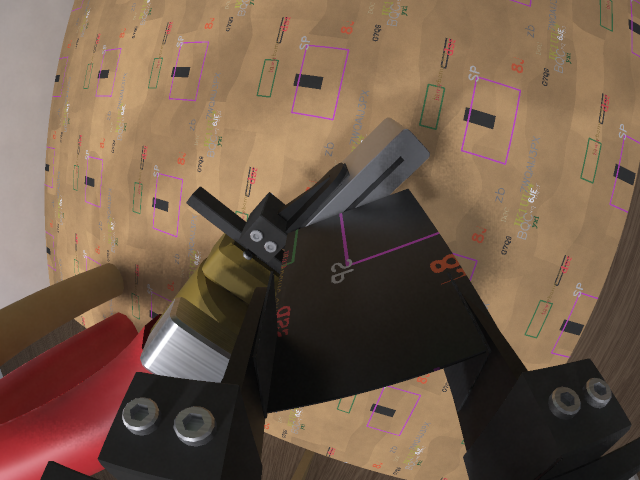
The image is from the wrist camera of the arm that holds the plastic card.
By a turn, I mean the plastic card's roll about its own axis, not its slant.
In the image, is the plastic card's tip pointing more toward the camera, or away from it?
away
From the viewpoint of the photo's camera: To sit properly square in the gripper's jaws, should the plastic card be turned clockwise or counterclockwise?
clockwise
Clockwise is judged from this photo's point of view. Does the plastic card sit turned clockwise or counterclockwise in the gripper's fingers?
counterclockwise
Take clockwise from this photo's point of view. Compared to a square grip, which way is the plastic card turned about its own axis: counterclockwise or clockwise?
counterclockwise
